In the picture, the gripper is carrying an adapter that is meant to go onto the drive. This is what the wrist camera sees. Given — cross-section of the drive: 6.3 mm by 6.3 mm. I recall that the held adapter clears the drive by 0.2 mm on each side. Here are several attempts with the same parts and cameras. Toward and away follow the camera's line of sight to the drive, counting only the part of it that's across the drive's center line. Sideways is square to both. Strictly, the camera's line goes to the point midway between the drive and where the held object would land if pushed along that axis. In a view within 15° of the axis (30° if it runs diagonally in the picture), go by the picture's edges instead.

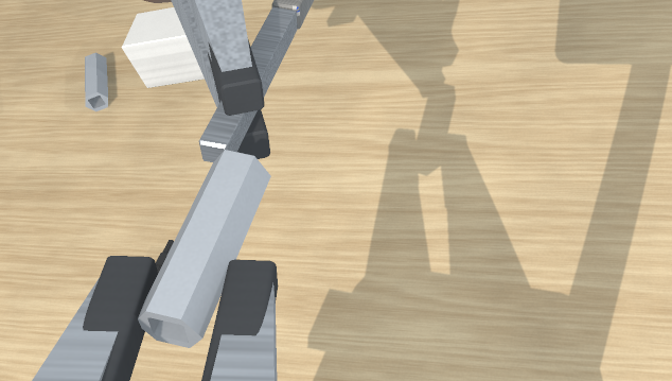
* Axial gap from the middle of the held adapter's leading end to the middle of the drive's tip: 0.2 cm

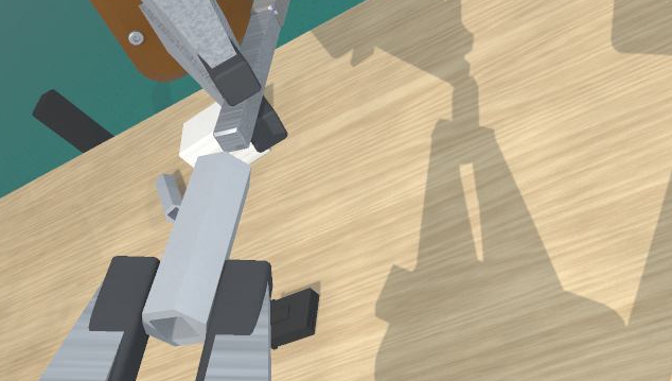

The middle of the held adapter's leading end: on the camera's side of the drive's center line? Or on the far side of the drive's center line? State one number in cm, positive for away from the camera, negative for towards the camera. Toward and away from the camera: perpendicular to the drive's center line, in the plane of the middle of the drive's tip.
-0.3
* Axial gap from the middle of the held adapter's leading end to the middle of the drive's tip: 1.2 cm

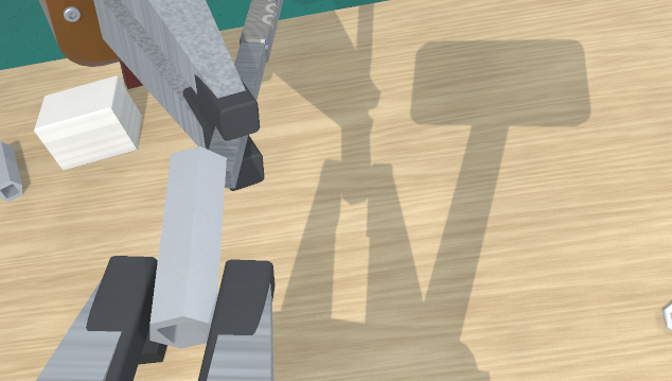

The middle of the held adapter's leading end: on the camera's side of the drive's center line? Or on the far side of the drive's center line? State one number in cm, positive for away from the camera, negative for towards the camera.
-0.4
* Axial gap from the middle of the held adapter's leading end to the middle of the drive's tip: 0.1 cm

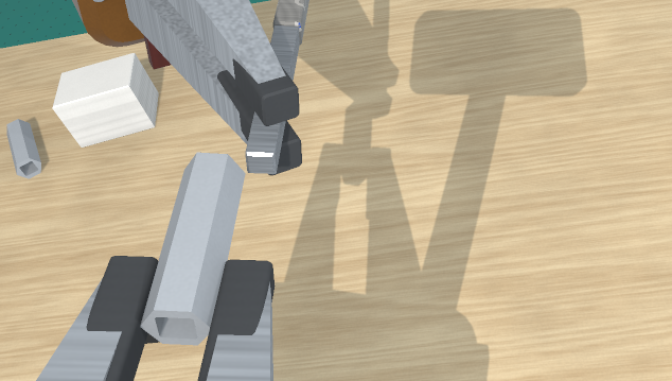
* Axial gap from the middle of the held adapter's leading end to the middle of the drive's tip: 0.3 cm
